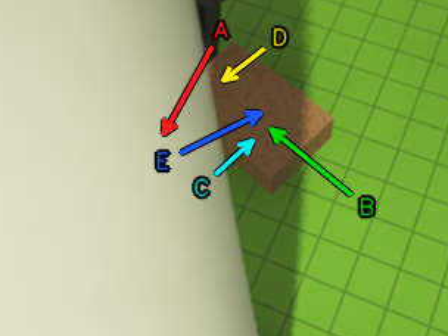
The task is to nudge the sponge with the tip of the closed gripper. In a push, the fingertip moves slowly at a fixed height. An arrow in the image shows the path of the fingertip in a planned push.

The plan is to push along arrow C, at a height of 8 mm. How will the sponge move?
It slides, and turns counterclockwise by about 10° (seen from above).
